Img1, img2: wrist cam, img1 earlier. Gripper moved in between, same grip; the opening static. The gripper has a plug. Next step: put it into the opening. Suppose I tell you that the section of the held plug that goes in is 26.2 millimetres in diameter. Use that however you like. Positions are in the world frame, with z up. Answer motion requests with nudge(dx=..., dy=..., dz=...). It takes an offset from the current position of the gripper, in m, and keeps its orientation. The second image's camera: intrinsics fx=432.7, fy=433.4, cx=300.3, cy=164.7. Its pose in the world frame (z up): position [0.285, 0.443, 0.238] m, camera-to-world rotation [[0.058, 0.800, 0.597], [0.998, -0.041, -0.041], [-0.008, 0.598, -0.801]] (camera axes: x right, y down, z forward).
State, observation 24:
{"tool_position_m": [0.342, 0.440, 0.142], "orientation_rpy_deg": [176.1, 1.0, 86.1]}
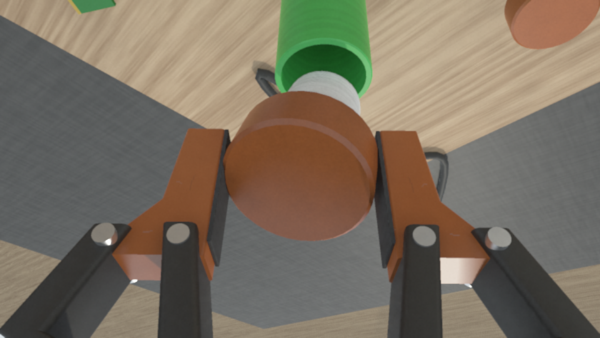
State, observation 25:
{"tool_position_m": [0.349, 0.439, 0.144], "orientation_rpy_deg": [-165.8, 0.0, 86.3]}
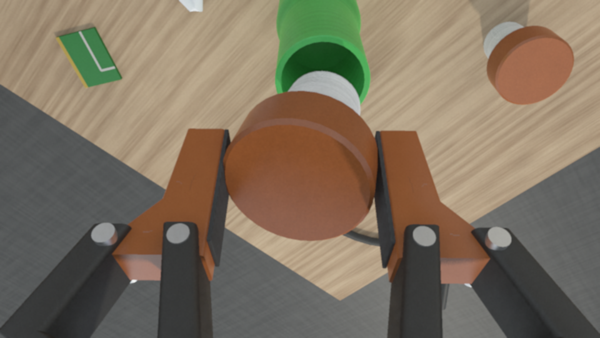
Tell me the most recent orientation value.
[-165.8, 0.0, 86.3]
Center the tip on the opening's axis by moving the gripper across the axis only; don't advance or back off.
nudge(dx=-0.004, dy=0.000, dz=0.000)
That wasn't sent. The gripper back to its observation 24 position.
nudge(dx=-0.007, dy=0.001, dz=-0.002)
